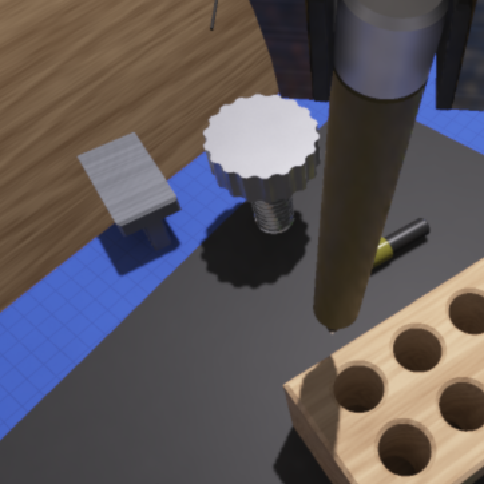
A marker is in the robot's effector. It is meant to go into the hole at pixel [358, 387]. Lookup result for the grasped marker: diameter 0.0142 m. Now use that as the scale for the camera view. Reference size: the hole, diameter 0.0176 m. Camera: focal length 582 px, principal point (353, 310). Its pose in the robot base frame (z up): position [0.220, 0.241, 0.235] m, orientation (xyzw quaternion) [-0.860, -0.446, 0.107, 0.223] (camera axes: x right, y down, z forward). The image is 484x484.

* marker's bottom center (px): (331, 331)
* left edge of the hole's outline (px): (333, 387)
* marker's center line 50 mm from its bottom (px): (342, 272)
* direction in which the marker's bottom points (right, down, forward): [-0.09, 0.35, 0.93]
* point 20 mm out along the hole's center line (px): (360, 364)
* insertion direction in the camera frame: [-0.02, 0.48, 0.88]
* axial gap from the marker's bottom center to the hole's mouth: 8.9 mm
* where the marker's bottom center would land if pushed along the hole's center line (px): (332, 343)

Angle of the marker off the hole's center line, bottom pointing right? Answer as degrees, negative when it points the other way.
-4

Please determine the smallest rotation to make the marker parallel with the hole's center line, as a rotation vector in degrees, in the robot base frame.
[-1, -9, 0]

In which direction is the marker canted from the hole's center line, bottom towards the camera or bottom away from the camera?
away

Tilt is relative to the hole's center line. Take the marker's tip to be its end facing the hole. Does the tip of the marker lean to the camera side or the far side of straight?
It leans to the far side, by 8°.

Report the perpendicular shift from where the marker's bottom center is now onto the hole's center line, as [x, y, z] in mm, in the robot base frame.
[19.1, -2.0, 0.0]

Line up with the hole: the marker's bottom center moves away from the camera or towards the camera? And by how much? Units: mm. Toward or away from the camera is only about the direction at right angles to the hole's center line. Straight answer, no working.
towards, 16.7 mm

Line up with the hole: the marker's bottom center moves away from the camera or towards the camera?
towards

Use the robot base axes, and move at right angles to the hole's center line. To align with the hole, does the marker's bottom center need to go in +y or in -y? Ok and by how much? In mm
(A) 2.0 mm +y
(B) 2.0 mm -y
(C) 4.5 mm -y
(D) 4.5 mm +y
B

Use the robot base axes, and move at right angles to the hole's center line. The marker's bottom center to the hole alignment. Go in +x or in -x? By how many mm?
+x, 19.1 mm
